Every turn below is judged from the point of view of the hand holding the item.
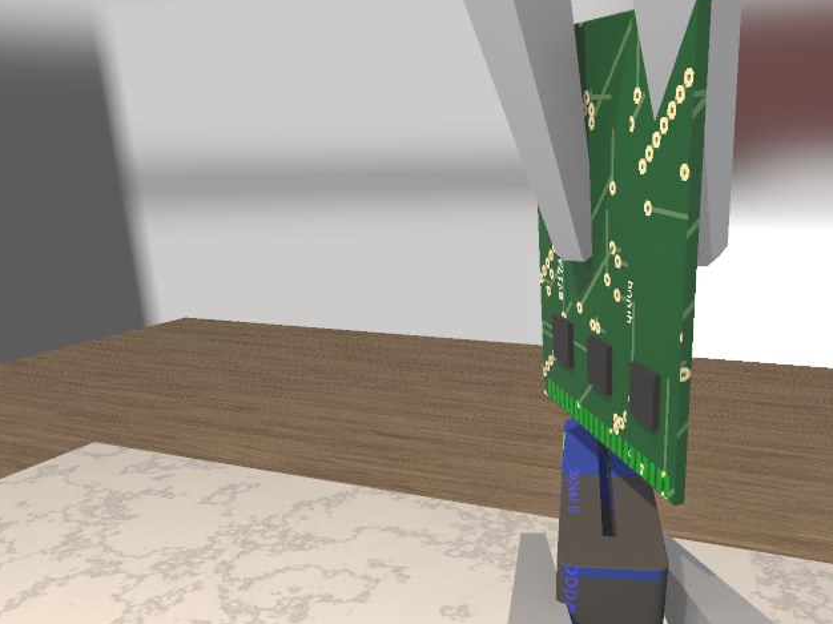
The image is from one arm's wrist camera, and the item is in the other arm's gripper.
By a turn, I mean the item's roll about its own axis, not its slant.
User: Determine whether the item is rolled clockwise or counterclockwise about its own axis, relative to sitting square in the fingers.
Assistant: clockwise
